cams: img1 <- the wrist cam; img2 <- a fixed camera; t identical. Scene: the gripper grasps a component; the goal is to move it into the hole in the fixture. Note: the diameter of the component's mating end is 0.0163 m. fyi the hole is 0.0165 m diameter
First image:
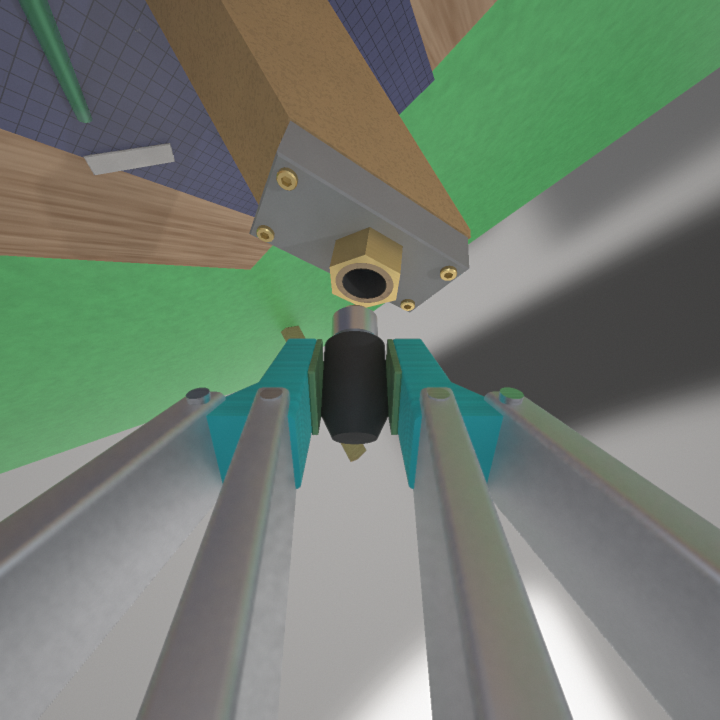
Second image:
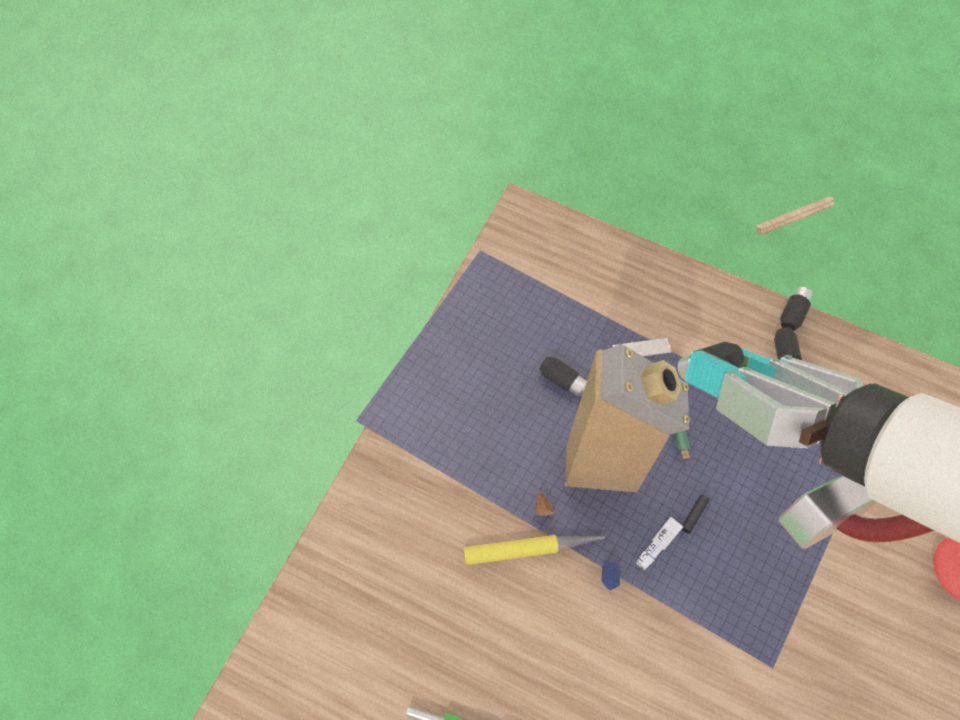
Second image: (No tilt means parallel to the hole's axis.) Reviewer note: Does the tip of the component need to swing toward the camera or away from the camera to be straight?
The tip needs to swing 8° toward the camera.
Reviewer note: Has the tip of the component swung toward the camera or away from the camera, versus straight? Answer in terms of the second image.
The tip has swung 8° away from the camera.
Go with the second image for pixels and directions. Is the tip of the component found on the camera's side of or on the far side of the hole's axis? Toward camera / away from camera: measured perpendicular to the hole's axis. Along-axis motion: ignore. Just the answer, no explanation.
far side
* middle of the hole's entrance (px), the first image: [364, 284]
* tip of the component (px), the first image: [354, 314]
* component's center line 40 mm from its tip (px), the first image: [354, 422]
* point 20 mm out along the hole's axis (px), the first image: [357, 329]
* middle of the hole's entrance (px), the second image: [669, 380]
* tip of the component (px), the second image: [683, 370]
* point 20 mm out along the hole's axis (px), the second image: [694, 372]
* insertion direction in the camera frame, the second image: [-0.70, 0.27, 0.66]
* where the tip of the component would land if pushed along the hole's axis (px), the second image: [669, 374]
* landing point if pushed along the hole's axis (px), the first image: [358, 290]
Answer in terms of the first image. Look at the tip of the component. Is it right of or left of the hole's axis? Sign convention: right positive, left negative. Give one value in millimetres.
-1.7
